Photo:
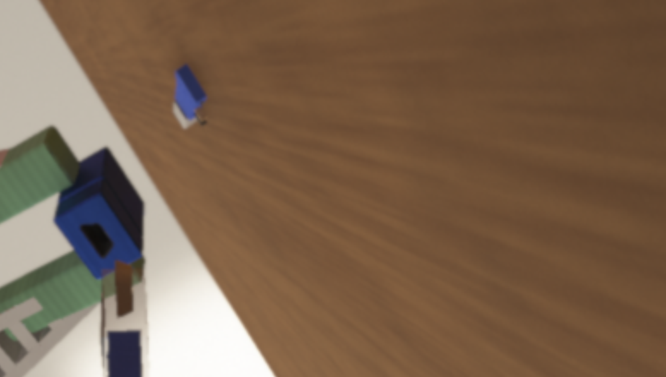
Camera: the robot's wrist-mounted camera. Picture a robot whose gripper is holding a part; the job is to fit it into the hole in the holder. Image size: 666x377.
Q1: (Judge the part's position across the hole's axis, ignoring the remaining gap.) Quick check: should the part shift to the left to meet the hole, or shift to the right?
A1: It should shift to the left.
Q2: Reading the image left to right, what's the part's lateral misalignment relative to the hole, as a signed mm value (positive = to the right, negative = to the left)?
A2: +5 mm
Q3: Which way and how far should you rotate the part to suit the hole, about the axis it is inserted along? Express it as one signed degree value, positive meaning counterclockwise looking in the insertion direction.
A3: +29°
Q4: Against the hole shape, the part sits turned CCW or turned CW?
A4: CW
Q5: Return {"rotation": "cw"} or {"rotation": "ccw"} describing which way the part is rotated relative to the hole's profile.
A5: {"rotation": "cw"}
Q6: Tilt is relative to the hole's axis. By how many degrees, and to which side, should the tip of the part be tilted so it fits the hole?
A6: 2° to the right
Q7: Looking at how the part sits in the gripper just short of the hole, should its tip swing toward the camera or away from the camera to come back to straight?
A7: Its tip should swing 2° toward the camera.
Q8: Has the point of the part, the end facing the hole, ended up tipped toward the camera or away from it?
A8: Away from it
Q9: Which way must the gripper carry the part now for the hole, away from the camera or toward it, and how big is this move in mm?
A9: Toward the camera, 1 mm.
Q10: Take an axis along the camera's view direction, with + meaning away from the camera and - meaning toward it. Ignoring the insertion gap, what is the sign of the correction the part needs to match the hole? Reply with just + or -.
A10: -
